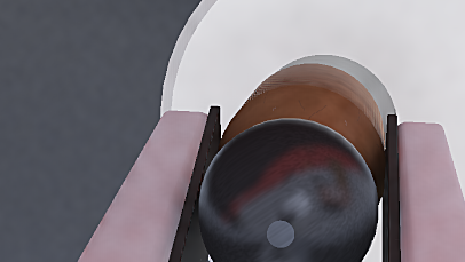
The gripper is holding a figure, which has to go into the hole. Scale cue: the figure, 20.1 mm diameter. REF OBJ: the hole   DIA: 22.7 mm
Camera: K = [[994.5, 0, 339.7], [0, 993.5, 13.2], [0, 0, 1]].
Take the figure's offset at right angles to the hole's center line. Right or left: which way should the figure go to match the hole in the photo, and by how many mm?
Right, 1 mm
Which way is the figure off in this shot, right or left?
It's off to the left.
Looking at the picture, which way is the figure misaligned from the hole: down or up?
Up
